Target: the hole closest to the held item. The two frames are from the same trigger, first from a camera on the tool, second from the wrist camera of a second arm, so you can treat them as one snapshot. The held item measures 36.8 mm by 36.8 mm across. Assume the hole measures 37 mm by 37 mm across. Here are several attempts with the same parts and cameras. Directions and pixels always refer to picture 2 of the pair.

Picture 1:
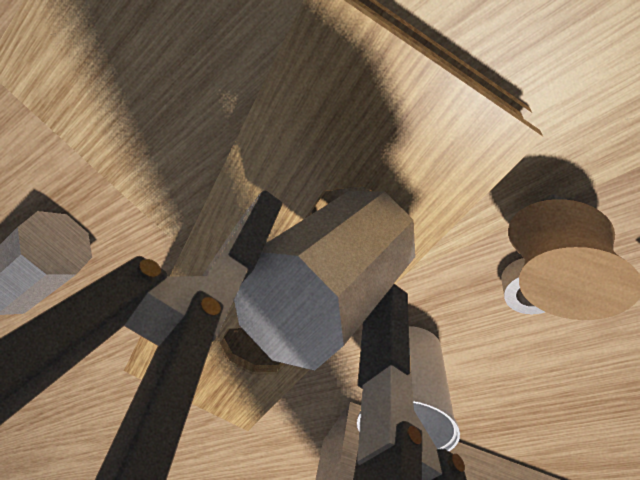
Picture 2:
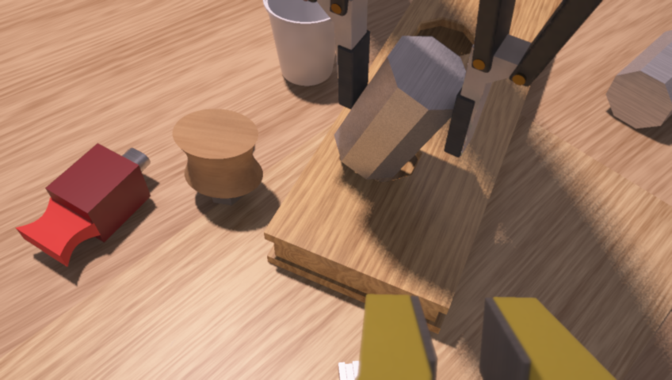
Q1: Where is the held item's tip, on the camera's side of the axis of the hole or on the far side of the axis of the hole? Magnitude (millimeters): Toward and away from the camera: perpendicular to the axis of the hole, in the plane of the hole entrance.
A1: 4 mm to the camera's side
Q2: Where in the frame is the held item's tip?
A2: [370, 146]
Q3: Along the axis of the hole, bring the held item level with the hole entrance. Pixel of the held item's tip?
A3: [368, 155]

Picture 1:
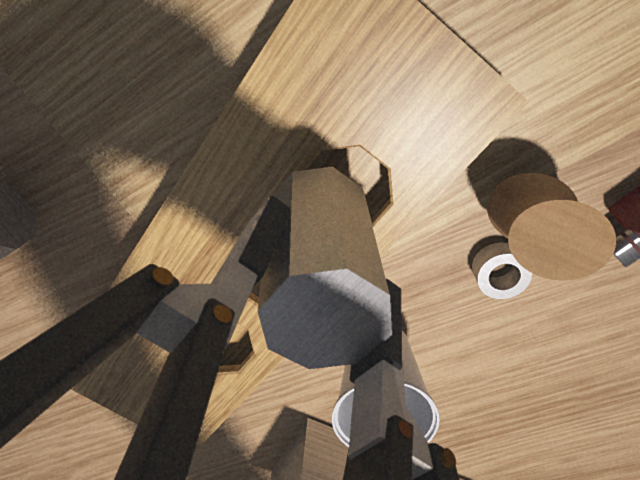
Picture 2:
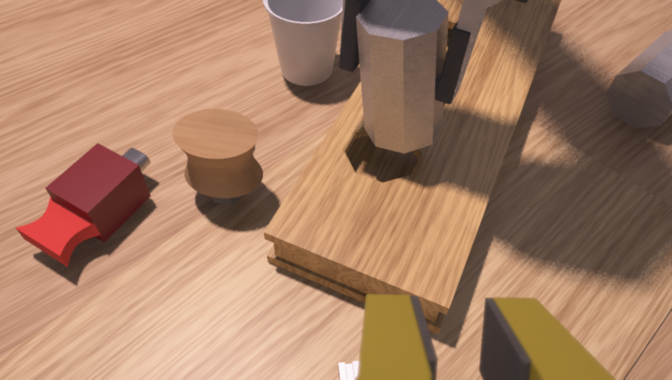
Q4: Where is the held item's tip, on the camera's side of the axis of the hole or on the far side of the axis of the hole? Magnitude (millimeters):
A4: 7 mm to the far side
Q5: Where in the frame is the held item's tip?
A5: [403, 126]
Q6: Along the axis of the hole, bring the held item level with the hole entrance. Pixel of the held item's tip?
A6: [400, 144]

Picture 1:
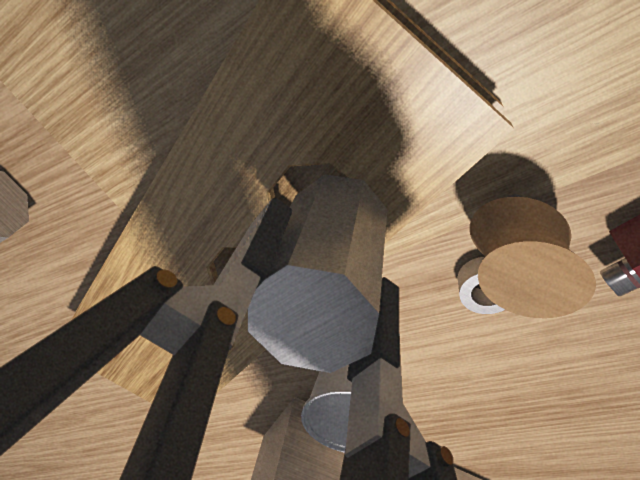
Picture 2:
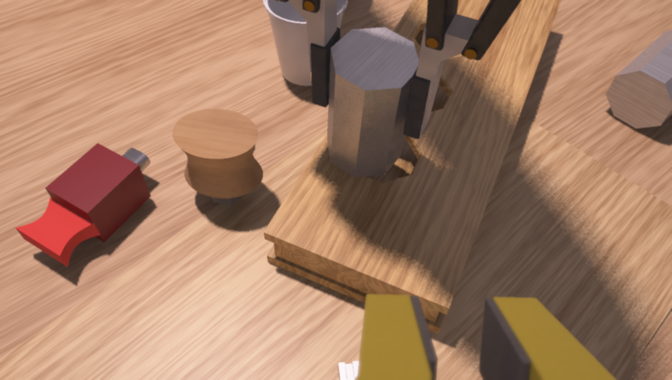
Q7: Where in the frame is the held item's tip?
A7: [363, 147]
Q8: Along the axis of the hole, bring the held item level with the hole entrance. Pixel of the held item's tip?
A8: [363, 149]

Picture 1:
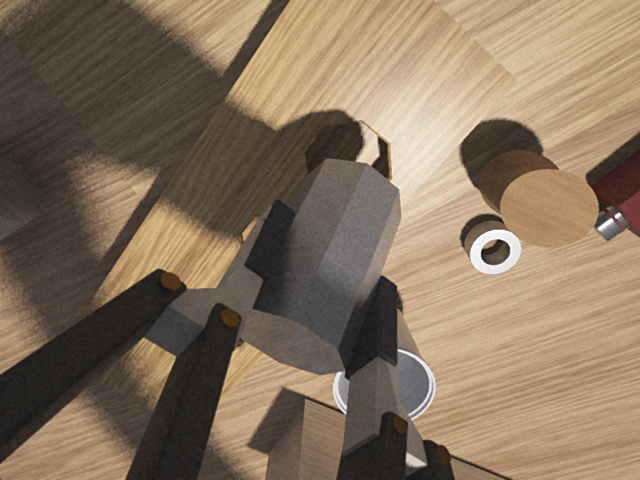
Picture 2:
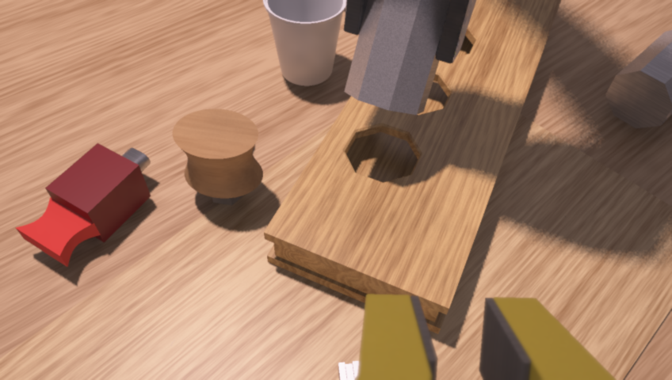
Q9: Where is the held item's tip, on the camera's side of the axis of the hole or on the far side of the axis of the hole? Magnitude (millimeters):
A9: 2 mm to the far side
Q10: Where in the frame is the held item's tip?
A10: [384, 101]
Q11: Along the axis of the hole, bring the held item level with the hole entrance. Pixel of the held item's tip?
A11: [378, 148]

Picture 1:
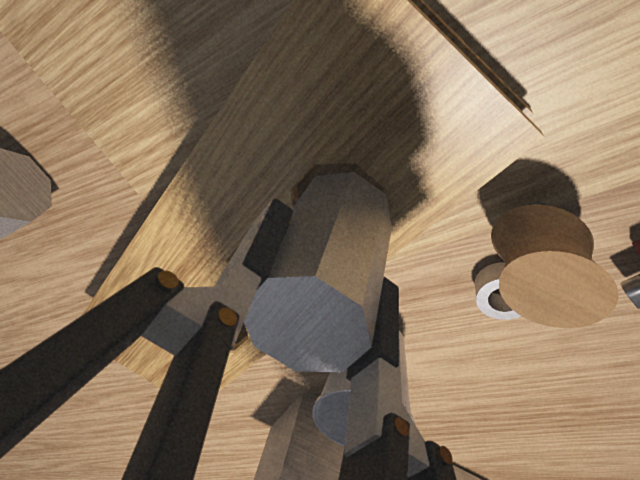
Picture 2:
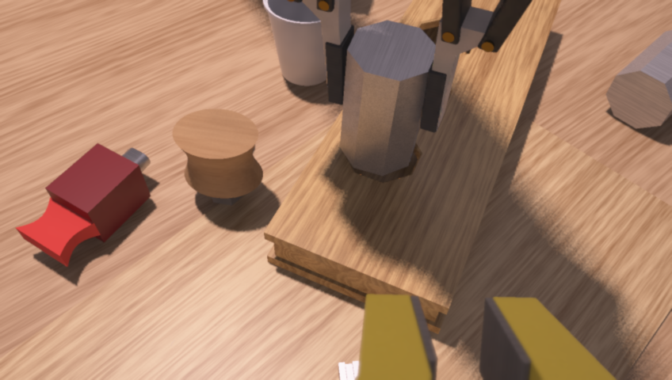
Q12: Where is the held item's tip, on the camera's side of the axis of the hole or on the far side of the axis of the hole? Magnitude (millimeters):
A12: 0 mm
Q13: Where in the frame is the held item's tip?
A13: [377, 145]
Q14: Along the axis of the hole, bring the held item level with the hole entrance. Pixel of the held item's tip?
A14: [377, 150]
